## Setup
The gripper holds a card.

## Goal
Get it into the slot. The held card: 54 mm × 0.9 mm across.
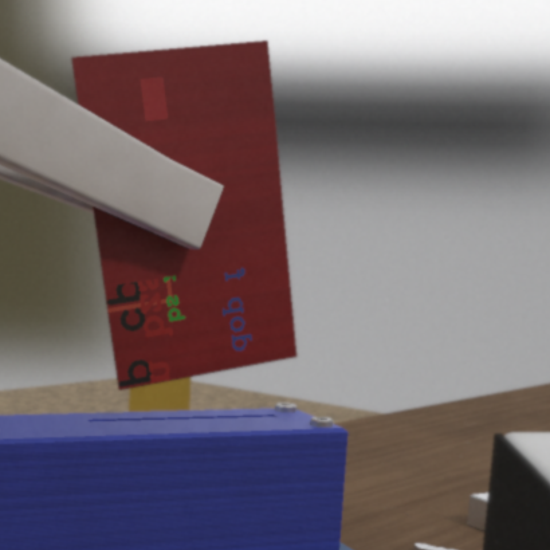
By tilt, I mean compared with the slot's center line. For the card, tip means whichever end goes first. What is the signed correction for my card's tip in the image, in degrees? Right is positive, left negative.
-9°
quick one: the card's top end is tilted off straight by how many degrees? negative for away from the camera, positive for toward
+3°
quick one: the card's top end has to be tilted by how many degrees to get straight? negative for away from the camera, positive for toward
-3°
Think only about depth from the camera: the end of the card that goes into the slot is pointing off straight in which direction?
Away from the camera
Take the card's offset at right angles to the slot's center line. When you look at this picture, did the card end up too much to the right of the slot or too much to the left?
right
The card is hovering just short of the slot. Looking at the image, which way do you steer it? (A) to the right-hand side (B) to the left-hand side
B
